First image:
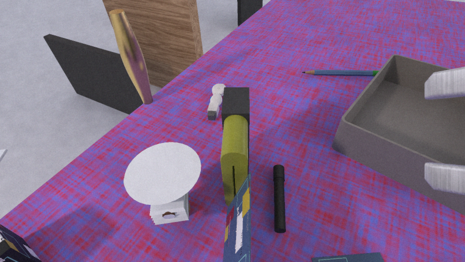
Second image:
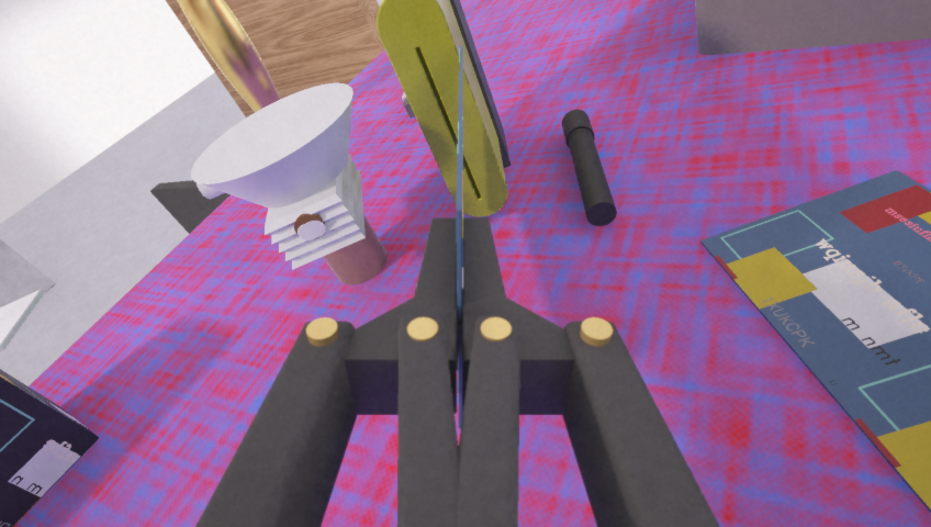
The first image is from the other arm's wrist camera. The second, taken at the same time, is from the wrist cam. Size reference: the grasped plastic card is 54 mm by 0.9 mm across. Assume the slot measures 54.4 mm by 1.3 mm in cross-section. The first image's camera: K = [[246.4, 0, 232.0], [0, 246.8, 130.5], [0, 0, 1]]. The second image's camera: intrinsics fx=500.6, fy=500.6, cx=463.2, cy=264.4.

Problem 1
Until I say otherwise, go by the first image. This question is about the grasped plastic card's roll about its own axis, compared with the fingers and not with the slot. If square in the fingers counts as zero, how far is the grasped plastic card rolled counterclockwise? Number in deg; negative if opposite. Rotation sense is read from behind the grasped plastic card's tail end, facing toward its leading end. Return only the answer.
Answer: 0
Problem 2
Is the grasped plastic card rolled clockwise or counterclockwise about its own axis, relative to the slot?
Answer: Clockwise
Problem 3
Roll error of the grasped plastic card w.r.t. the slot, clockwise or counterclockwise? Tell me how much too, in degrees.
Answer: Clockwise, 20°
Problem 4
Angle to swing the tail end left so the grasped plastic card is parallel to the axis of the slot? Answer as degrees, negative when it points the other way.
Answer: -1
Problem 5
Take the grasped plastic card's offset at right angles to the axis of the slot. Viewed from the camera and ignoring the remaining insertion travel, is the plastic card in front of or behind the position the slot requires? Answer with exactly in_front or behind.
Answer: behind
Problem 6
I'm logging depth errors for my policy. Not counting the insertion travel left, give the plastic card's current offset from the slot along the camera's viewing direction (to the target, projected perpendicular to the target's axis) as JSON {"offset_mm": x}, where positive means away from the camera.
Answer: {"offset_mm": 0.8}
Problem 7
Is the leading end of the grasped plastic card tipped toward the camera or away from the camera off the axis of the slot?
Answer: Away
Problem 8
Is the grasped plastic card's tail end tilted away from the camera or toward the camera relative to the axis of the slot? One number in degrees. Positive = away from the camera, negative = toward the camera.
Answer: -3
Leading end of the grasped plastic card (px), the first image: (237, 192)
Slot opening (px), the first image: (234, 187)
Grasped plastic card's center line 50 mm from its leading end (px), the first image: (234, 260)
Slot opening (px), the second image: (451, 131)
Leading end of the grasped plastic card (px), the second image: (461, 137)
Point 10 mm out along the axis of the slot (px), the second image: (452, 146)
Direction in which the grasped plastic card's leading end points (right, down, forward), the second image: [0.00, -0.62, 0.79]
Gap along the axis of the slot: 3.9 mm
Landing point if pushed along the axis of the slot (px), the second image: (461, 131)
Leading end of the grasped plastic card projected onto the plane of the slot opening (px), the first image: (238, 187)
